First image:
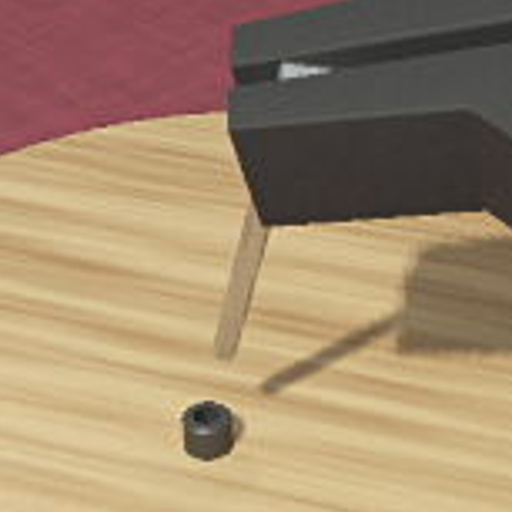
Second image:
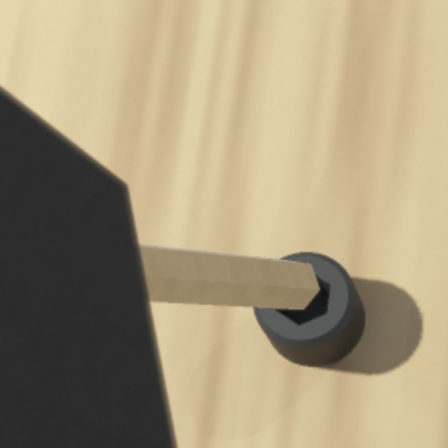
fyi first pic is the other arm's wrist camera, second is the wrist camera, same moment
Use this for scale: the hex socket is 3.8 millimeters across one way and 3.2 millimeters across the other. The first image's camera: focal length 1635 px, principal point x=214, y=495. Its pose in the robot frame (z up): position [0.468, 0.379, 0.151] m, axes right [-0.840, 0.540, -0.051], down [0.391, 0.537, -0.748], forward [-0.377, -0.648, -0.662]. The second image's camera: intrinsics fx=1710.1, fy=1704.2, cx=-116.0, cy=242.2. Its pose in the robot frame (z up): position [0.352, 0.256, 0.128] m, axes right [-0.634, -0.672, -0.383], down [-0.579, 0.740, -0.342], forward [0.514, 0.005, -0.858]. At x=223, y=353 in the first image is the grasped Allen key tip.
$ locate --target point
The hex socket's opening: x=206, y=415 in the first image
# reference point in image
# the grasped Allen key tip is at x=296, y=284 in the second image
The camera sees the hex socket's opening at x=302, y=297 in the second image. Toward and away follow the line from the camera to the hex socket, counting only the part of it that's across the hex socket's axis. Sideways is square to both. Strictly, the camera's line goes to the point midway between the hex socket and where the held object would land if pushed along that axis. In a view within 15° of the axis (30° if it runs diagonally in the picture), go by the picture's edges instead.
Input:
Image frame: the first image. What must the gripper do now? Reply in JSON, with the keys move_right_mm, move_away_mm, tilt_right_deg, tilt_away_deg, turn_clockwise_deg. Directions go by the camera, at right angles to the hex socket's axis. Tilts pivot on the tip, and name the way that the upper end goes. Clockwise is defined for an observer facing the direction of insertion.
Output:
{"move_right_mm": -2.5, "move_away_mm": -0.4, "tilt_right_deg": -11, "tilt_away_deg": 18, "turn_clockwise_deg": 22}
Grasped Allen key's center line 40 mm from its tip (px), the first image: x=285, y=119
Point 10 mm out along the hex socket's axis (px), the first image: x=202, y=349
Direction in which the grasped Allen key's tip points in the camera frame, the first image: [-0.15, 0.51, 0.85]
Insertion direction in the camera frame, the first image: [0.05, 0.75, 0.66]
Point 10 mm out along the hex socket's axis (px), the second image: x=272, y=242
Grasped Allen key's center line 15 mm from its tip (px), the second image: x=175, y=275
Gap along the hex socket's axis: 9 mm
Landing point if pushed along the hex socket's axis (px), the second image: x=322, y=331
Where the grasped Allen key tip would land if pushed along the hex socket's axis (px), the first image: x=227, y=411
